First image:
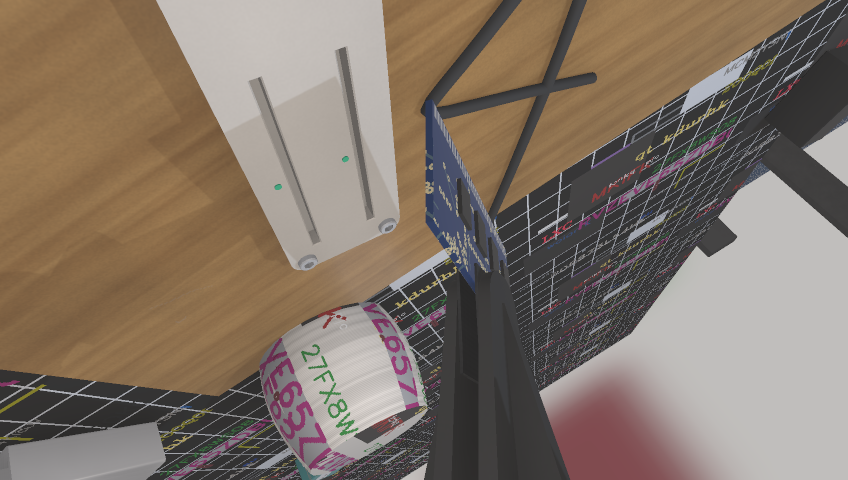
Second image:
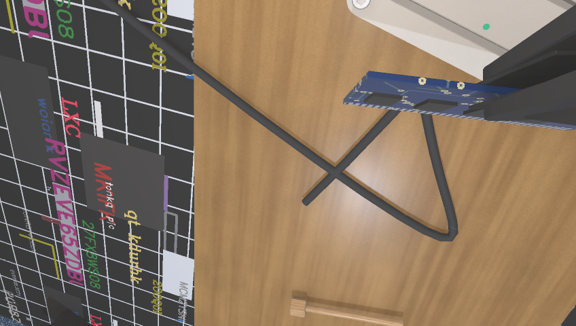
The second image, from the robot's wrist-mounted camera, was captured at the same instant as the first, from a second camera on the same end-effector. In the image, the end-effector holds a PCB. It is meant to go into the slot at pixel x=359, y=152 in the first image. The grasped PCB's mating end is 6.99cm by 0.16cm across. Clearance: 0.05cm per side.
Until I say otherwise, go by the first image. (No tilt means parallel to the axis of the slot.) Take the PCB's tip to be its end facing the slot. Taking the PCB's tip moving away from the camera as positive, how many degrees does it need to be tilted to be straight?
-11°
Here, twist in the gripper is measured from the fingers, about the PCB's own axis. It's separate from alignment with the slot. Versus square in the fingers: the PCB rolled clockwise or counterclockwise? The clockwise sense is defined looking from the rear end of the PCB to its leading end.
Clockwise
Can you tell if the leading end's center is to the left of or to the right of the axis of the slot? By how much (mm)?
Right, 20.4 mm
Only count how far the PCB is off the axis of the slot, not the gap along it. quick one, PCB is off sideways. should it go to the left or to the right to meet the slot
to the left
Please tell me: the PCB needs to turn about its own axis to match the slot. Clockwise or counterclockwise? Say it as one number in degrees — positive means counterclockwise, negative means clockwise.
-21
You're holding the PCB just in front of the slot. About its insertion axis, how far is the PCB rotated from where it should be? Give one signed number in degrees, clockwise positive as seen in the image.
-21°
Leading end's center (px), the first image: (473, 190)
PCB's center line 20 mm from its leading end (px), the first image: (477, 254)
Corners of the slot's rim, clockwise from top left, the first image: (336, 53), (346, 49), (374, 217), (367, 220)
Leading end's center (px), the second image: (455, 114)
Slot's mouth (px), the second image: (477, 39)
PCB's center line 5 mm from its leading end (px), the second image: (463, 112)
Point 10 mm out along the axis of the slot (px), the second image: (485, 42)
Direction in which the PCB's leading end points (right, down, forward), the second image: [-0.01, 0.00, 1.00]
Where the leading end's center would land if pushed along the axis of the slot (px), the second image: (440, 93)
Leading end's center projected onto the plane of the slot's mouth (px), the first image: (425, 125)
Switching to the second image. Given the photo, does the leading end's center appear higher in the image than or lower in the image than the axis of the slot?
Lower
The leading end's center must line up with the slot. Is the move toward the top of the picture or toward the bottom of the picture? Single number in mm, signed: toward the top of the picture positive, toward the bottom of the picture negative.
19.8
